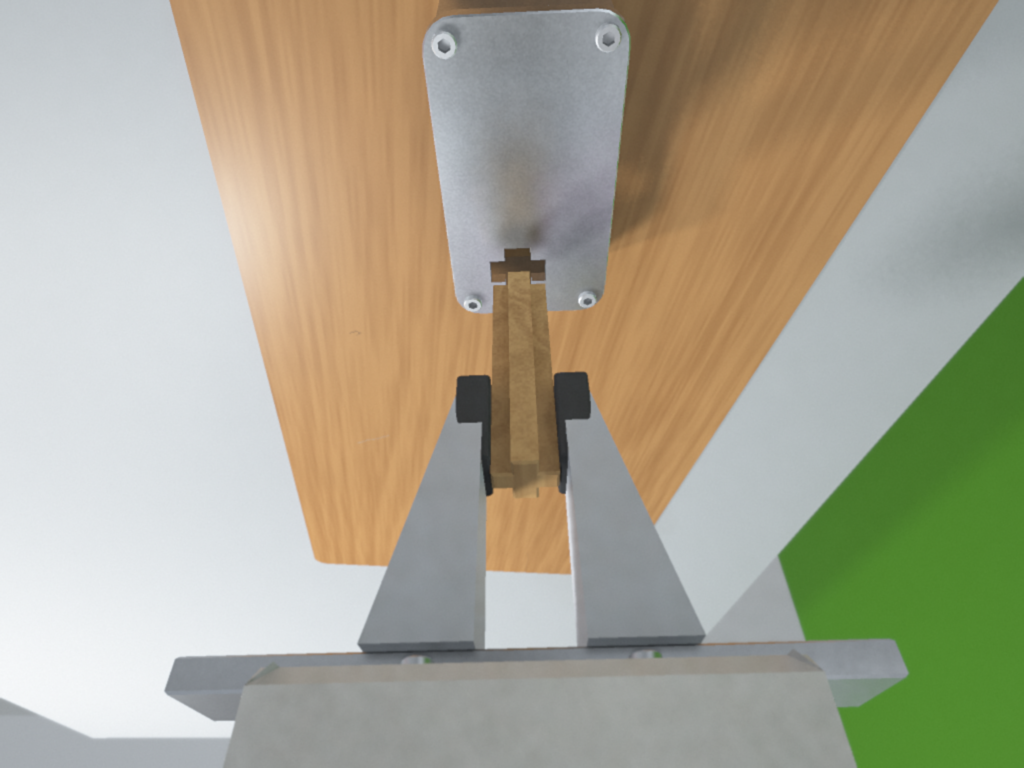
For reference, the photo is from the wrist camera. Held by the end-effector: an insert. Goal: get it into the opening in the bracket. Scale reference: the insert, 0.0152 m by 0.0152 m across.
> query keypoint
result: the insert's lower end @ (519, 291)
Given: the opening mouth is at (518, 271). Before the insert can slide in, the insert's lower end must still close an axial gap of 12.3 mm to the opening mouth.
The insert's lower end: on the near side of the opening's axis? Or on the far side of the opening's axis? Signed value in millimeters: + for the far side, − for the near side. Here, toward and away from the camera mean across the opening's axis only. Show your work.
Tip at (519, 291), opening at (518, 271)
Gap along the axis ≈ 12.3 mm
Pushed straight in, it lands at (518, 265)
Its miss has a component of 6.1 px to the near side
Scale that way ≈ 2.6 px/mm
Offset = 6.1 / 2.6 = 2.3 mm
=> -2.3
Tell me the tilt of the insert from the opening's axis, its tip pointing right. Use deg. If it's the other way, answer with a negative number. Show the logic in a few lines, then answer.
Tip at (519, 291)
50 mm back along its center line: (523, 427)
If it were straight, that would be at (523, 427)
The difference has a component of 0.0 px left
At about 4.19 px/mm, that's 0.0 / 4.19 = 0.0 mm
Its tail end leans asin(0.0 / 50) = 0° that way
=> 0
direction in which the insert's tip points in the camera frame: [-0.01, -0.75, 0.66]
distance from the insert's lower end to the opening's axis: 2.3 mm
